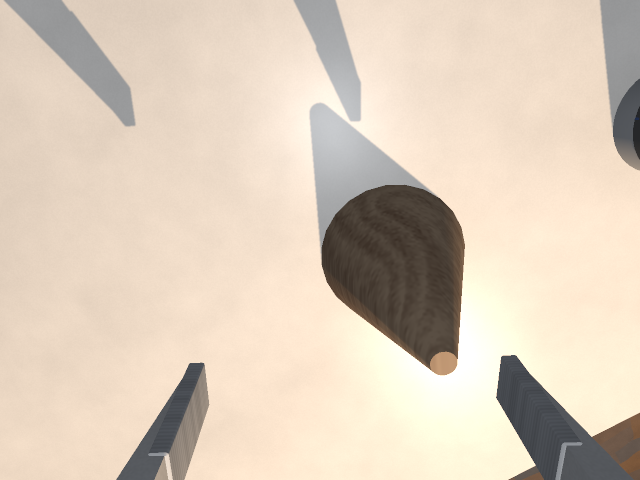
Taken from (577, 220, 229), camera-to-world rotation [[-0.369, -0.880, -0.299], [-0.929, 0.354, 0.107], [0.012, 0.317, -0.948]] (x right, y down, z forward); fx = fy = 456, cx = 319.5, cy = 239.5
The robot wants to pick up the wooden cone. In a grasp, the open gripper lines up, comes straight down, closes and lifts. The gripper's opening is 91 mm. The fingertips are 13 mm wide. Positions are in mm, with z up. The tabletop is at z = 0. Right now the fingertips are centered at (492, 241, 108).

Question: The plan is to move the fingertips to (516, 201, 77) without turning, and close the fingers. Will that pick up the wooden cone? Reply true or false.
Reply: false

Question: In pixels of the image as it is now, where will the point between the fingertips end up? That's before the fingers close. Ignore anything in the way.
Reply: (430, 235)

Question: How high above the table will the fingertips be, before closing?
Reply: 77 mm

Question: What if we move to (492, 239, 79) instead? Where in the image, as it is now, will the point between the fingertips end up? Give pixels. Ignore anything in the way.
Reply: (352, 330)

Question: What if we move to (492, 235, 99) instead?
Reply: (368, 358)

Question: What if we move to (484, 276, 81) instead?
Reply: (268, 383)
